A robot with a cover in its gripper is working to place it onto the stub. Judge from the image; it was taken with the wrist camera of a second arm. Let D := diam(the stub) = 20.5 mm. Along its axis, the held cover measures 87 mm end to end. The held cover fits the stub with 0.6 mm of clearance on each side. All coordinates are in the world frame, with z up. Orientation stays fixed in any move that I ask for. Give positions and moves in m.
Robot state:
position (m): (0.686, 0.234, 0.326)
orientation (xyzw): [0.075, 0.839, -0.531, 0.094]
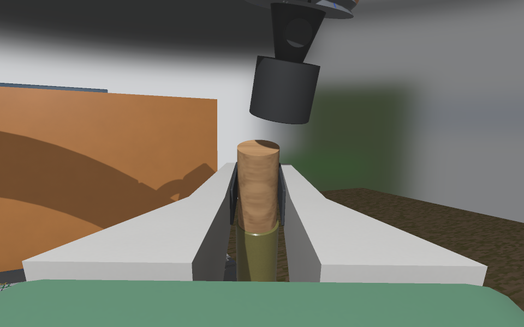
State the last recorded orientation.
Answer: [0.075, 0.839, -0.531, 0.094]
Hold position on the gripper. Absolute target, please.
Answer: (0.686, 0.234, 0.326)
